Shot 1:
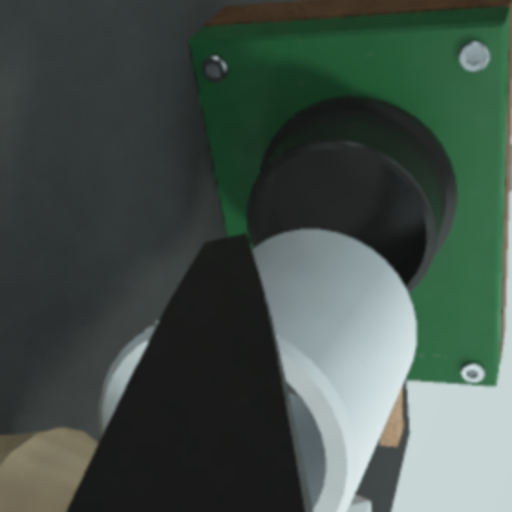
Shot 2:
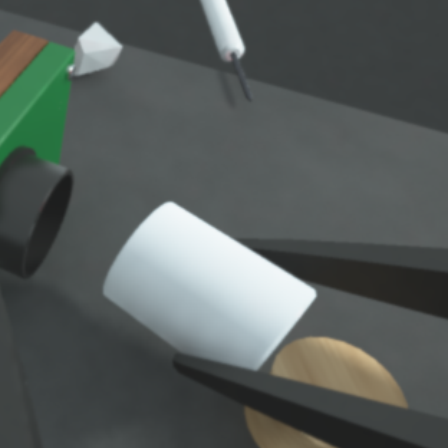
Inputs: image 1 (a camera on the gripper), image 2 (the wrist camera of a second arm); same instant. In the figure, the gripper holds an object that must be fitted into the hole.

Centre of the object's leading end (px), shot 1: x=315, y=328
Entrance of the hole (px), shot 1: x=337, y=233
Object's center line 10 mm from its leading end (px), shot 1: x=299, y=349
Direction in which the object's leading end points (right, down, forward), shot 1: [0.31, -0.37, 0.88]
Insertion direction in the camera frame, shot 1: [0.29, -0.61, 0.74]
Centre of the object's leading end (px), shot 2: x=139, y=250
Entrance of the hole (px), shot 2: x=49, y=225
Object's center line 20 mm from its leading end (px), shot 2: x=195, y=288
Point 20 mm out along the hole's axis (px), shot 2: x=106, y=249
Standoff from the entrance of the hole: 29.6 mm
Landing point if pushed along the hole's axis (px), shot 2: x=53, y=215
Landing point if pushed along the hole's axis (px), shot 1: x=352, y=243
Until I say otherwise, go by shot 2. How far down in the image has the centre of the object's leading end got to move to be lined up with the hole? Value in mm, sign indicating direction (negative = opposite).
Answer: 3.5
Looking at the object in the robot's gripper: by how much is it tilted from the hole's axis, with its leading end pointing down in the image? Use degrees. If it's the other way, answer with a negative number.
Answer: -11.9
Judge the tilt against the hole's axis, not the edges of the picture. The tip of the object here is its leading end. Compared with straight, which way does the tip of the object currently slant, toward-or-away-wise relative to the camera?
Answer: Away from the camera
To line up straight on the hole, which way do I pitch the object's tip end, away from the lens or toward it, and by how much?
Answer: Toward the lens, 10.6°
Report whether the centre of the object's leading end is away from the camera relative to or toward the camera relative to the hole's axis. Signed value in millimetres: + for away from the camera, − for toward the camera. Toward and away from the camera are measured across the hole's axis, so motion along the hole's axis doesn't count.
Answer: -0.7
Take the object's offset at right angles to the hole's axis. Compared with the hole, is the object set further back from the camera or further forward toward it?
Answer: Further forward
